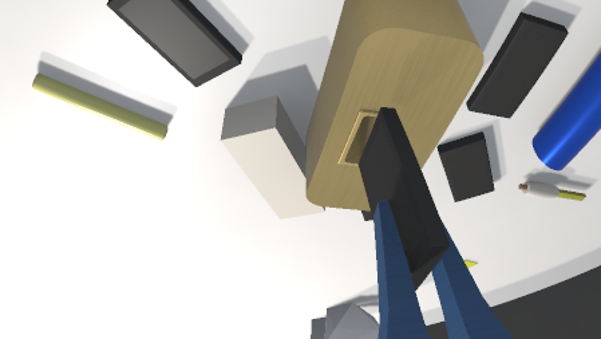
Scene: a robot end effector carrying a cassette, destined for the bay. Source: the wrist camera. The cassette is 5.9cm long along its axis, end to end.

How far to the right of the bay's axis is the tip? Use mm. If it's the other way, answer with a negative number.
5.4
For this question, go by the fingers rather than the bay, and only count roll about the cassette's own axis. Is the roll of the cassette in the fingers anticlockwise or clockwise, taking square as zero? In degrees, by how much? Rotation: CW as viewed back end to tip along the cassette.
clockwise, 7 degrees
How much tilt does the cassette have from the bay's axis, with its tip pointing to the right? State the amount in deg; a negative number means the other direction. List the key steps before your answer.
Tip at [376, 137]
50 mm back along its center line: [412, 250]
If it were straight, that would be at [389, 265]
The difference has a component of 23.2 px to the right
At about 3.35 px/mm, that's 23.2 / 3.35 = 6.9 mm
Its back end leans asin(6.9 / 50) = 8° that way, so its tip points to the left
Final answer: -8
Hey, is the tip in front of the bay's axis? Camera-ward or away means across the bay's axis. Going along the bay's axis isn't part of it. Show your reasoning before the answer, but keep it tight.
Tip at [376, 137], bay at [362, 141]
Gap along the axis ≈ 12.3 mm
Pushed straight in, it lands at [372, 113]
Its miss has a component of 26.8 px toward the viewer
Scale that way ≈ 1.64 px/mm
Offset = 26.8 / 1.64 = 16.3 mm
Final answer: yes
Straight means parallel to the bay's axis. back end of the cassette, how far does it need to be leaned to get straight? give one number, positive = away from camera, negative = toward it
+8°
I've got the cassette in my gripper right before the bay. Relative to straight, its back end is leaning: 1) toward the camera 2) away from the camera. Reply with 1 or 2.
1
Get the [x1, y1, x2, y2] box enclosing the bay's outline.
[344, 116, 382, 163]
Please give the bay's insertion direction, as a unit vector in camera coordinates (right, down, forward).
[0.11, -0.71, 0.70]
